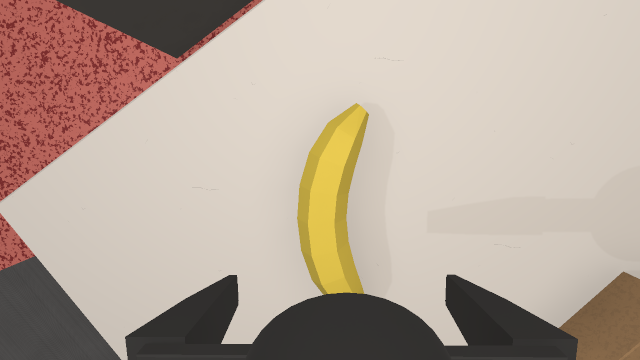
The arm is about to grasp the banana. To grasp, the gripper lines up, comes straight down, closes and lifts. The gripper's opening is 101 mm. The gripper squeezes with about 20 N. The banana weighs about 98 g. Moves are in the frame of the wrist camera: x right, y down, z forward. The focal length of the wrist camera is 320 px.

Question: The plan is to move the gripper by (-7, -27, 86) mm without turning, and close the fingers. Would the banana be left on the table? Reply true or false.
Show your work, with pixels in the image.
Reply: Open fingertips: (257, 214) and (390, 213)
Their height above the table: 6 mm
Way in: clear.
The fingers overlap it by 25 mm from their tips.
Width at the pads: 36 mm
Once gripped, the pads press on it head-on.
Weight: about 98 g
Center of mass: (331, 217), 7 mm horizontally from the middle of where it's gripped
The pads can hold that.
Answer: false

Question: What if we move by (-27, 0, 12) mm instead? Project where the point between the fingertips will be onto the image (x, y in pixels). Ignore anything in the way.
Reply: (288, 281)

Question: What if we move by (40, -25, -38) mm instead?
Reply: (456, 256)

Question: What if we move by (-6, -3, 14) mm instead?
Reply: (327, 274)

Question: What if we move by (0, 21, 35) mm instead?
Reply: (336, 304)

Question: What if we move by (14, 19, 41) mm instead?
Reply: (359, 297)

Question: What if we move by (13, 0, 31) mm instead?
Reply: (359, 271)

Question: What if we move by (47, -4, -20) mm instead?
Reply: (454, 297)

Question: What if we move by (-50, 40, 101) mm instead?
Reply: (270, 296)
